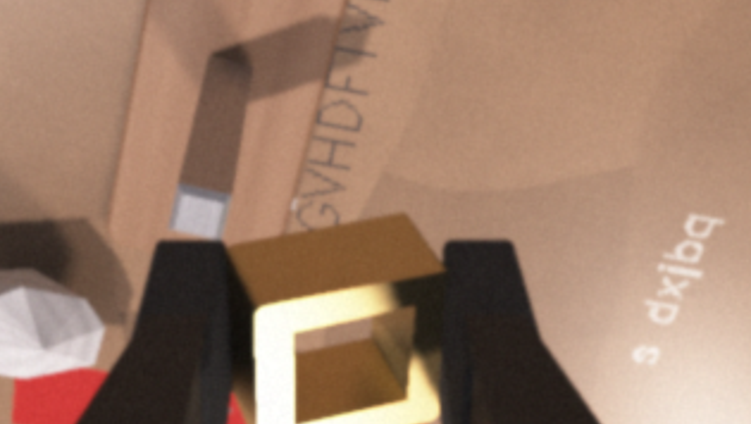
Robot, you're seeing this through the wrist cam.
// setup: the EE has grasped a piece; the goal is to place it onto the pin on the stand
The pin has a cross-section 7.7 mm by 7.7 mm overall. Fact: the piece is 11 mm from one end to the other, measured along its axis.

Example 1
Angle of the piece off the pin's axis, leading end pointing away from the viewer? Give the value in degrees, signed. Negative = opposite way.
-1
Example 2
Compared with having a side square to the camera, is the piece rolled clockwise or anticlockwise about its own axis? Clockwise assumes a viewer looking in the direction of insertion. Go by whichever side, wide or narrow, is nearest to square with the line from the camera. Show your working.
Across its leading end, its midline runs from [227, 321] to [404, 285]
Square to the camera, that would run from [235, 348] to [399, 258]
So it's rolled about 23° clockwise
Answer: Clockwise
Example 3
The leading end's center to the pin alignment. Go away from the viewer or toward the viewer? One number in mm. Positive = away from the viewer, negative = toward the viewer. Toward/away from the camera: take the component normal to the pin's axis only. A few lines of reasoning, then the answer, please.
Leading end at [317, 303], pin at [199, 216]
Gap along the axis ≈ 38.7 mm
Pushed straight on, it lands at [324, 142]
Its miss has a component of 90.6 px toward the viewer
Scale that way ≈ 6.48 px/mm
Offset = 90.6 / 6.48 = 14.0 mm
Answer: 14.0
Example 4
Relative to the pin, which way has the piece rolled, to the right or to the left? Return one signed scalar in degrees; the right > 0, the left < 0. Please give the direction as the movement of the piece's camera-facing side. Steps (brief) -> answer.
Across its leading end, its midline runs from [227, 321] to [404, 285]
Matched to the pin, that would run from [229, 302] to [400, 303]
So it's rolled about 14° to the left
Answer: -14
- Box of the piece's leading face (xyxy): [223, 209, 408, 392]
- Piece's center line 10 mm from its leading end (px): [348, 360]
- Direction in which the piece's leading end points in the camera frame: [-0.33, -0.58, 0.74]
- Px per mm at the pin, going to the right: 7.3
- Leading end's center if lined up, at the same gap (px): [163, 386]
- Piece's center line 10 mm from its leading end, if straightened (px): [314, 357]
